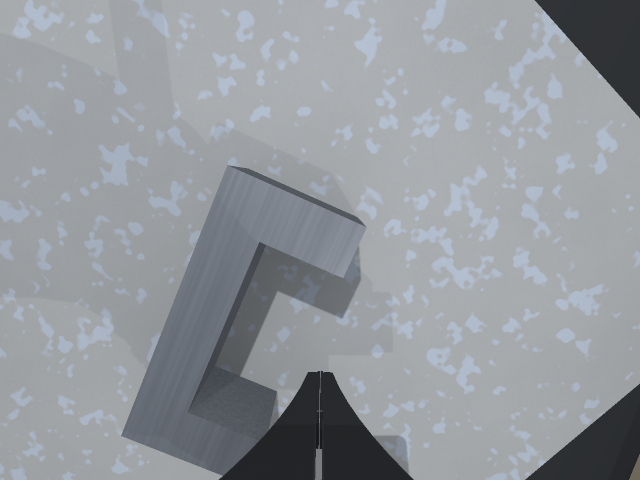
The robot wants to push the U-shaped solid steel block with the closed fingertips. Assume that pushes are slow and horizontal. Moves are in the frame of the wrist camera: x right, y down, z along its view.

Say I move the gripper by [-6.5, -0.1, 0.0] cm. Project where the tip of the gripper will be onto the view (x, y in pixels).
[136, 385]

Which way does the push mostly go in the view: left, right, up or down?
left

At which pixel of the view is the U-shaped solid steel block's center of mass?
[232, 312]

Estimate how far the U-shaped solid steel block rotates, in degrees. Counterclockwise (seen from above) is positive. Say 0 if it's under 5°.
-52
